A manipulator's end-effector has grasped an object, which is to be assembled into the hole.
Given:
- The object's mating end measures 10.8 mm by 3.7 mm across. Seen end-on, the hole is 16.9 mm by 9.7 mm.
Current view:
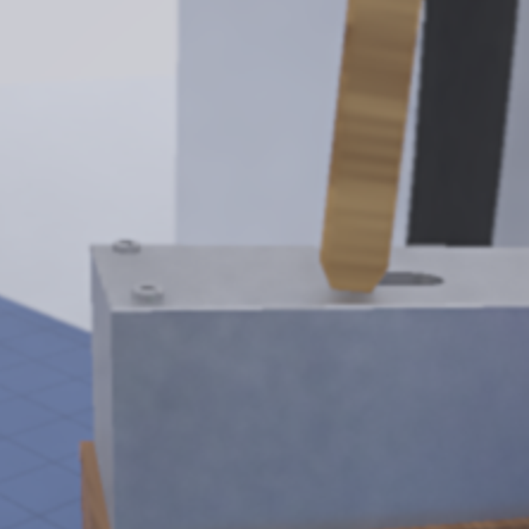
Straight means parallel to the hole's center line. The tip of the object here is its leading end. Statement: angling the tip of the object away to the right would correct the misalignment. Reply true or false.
true
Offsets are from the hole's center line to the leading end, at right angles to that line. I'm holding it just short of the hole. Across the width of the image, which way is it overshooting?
To the left.
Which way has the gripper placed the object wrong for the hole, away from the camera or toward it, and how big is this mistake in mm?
Toward the camera, 11.8 mm.
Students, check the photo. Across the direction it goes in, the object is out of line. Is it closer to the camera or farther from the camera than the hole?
Closer
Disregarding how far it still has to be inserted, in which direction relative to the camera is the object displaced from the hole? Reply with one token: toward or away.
toward
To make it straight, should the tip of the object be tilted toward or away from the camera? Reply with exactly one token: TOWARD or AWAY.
AWAY
